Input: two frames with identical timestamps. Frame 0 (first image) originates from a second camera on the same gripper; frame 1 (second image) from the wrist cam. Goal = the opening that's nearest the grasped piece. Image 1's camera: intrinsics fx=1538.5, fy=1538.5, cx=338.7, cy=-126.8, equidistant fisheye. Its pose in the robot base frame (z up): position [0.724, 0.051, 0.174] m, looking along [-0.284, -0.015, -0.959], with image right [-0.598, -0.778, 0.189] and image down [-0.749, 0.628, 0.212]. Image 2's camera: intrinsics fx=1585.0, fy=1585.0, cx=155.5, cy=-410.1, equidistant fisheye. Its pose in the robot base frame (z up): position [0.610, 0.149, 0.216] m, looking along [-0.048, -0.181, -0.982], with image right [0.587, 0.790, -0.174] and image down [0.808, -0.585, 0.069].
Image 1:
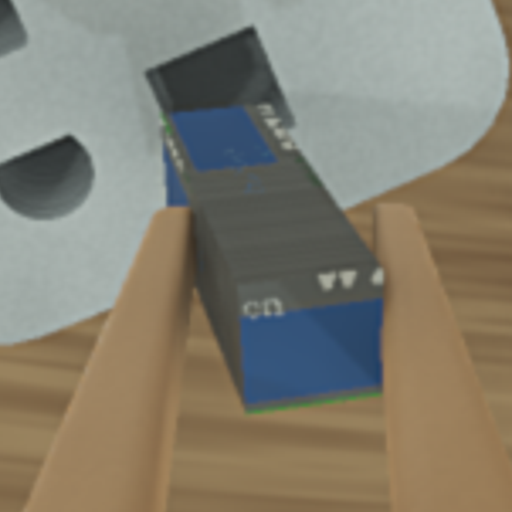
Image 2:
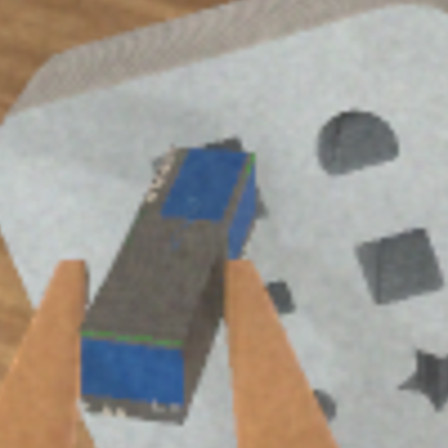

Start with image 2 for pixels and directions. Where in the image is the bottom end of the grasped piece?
(212, 187)
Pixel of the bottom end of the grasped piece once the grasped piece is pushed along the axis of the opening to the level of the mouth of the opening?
(220, 163)
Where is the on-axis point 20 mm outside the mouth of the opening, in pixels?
(185, 257)
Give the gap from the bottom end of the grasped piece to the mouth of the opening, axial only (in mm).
7
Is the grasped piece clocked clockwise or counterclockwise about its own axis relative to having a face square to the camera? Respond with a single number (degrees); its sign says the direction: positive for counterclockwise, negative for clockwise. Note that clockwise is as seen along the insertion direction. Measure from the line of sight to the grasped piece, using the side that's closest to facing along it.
20
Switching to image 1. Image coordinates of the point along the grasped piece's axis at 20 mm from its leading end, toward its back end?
(255, 232)
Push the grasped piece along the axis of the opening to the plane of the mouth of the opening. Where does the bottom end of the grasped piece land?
(209, 133)
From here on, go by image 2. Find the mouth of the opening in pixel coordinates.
(209, 188)
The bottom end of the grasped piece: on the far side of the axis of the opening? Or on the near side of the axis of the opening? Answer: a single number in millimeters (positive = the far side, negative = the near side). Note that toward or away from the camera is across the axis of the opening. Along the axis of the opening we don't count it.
-4
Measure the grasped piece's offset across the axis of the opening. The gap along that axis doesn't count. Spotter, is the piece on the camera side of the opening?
Yes
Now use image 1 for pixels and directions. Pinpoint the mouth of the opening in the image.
(221, 99)
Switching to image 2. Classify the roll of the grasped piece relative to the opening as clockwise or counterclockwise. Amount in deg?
20° clockwise
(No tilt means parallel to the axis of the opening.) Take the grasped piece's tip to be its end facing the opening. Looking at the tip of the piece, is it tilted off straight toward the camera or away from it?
Toward
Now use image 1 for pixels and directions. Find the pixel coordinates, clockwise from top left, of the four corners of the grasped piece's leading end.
(160, 114), (267, 103), (273, 204), (167, 216)
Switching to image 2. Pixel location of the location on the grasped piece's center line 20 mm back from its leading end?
(179, 267)
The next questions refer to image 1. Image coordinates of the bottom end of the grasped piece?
(217, 160)
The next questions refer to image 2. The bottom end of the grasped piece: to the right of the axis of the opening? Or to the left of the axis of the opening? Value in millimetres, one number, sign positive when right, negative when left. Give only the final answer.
0
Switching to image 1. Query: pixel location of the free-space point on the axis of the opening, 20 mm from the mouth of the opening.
(246, 174)
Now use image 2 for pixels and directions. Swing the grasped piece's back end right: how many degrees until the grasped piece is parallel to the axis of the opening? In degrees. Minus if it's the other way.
2
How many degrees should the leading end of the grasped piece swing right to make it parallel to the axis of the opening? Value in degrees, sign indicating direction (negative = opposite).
-2
